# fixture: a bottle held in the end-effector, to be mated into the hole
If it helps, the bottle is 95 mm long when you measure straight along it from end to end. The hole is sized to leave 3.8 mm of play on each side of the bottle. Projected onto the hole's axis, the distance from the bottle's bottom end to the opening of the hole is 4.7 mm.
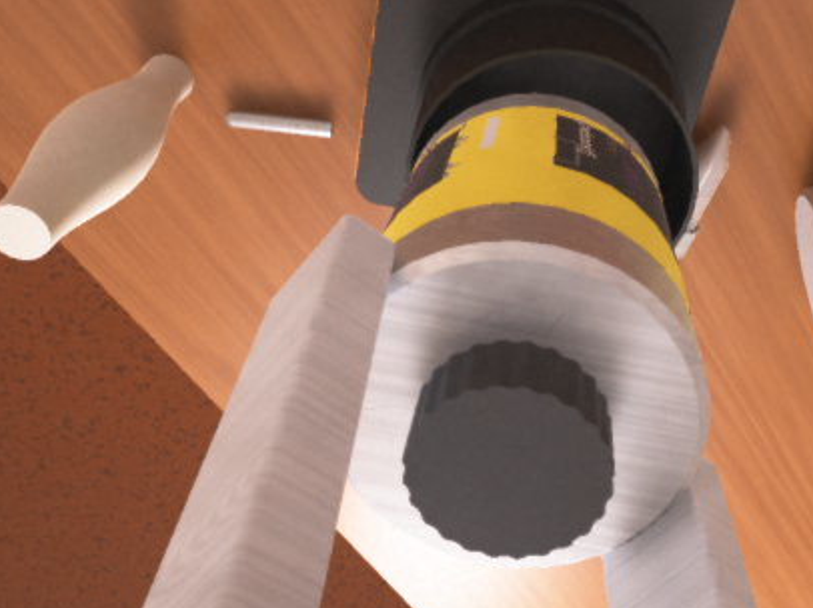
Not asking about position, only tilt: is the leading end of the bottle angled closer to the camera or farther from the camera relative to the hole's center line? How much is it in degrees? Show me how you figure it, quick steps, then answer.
If it were straight, the bottle would be seen about 30° from end-on
It's seen about 23° from end-on
Its tail end leans 30 - 23 = 7° closer to the camera, so its leading end points farther from the camera
Final answer: farther, 7 degrees

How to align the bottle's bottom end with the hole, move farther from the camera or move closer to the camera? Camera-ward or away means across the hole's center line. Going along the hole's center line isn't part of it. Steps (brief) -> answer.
Leading end at [532, 213], hole at [550, 188]
Gap along the axis ≈ 4.7 mm
Pushed straight in, it lands at [532, 204]
Its miss has a component of 15.5 px farther from the camera
Scale that way ≈ 3.55 px/mm
Offset = 15.5 / 3.55 = 4.4 mm
Final answer: closer

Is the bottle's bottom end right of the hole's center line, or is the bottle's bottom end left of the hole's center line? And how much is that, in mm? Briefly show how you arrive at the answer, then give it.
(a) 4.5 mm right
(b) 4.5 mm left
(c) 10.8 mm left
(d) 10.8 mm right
Leading end at [532, 213], hole at [550, 188]
Gap along the axis ≈ 4.7 mm
Pushed straight in, it lands at [532, 204]
Its miss has a component of 18.3 px left
Scale that way ≈ 4.07 px/mm
Offset = 18.3 / 4.07 = 4.5 mm
Final answer: b

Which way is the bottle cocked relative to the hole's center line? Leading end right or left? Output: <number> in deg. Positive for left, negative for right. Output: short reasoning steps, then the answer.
Leading end at [532, 213]
50 mm back along its center line: [522, 317]
If it were straight, that would be at [532, 343]
The difference has a component of 8.8 px left
At about 5.2 px/mm, that's 8.8 / 5.2 = 1.7 mm
Its tail end leans asin(1.7 / 50) = 2° that way, so its leading end points right
Final answer: -2
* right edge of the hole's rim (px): [692, 186]
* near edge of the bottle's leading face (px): [531, 99]
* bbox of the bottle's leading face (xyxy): [415, 99, 651, 316]
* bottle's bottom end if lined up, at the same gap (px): [551, 197]
